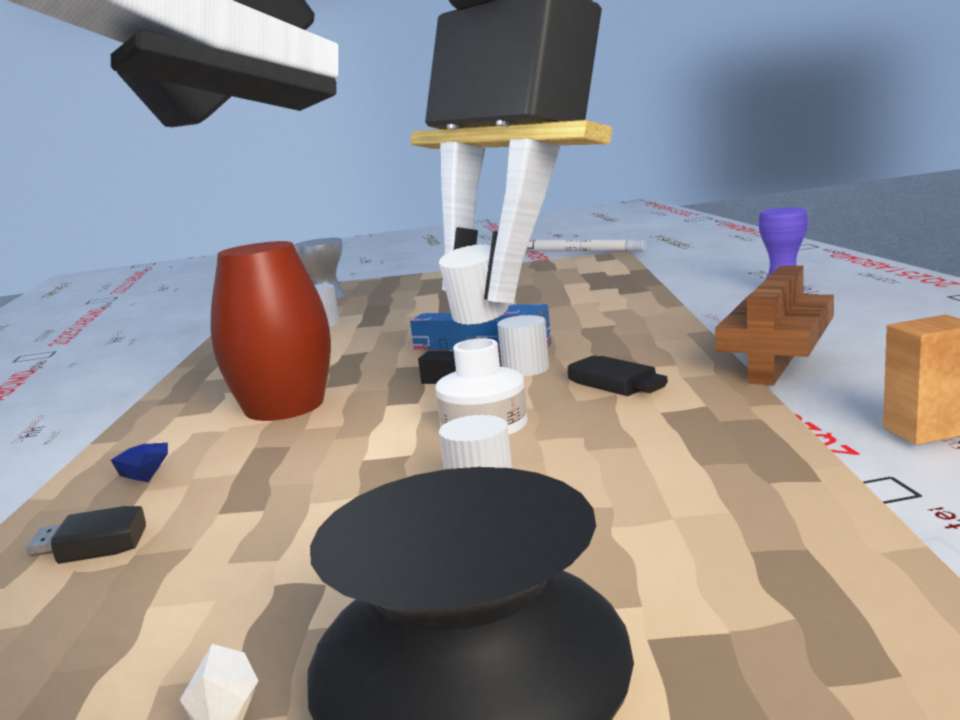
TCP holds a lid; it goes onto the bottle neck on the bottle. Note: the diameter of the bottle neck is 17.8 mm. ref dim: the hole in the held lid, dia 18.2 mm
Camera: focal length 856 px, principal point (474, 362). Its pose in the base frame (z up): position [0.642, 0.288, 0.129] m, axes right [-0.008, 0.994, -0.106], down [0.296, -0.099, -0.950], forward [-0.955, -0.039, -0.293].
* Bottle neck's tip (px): (475, 344)
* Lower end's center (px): (480, 311)
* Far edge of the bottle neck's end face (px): (474, 338)
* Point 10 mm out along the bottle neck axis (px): (472, 320)
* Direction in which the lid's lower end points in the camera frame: [0.21, 0.87, 0.44]

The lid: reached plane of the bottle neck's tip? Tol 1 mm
No
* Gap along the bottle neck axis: 12.9 mm
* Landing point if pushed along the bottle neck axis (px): (483, 341)

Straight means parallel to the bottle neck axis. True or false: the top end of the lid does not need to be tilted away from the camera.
False

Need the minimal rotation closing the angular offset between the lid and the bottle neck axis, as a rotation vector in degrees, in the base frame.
[-6, -9, 0]

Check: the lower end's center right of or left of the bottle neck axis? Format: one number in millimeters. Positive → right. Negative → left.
3.5

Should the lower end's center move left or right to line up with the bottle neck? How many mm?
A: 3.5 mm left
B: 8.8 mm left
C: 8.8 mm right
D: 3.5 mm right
A

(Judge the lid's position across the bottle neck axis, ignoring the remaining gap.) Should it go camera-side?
Yes.

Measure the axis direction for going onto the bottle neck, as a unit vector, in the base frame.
[0.00, 0.00, -1.00]

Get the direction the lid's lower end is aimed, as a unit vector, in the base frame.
[-0.16, 0.10, -0.98]

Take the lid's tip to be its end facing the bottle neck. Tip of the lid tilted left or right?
Right

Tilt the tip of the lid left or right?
Left

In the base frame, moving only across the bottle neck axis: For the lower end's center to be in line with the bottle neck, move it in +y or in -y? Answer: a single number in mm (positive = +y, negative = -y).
-3.4
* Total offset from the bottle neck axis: 4.4 mm
